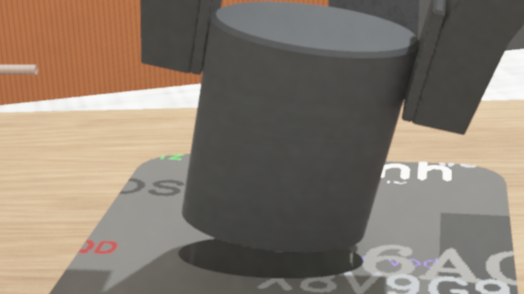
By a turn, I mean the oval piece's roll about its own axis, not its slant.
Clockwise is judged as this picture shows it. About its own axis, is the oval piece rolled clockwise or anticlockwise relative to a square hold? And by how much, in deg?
Anticlockwise, 12 degrees
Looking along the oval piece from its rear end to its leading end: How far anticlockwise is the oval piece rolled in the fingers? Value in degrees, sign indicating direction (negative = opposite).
12
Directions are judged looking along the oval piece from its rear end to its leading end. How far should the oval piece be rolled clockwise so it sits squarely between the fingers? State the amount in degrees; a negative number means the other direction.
12
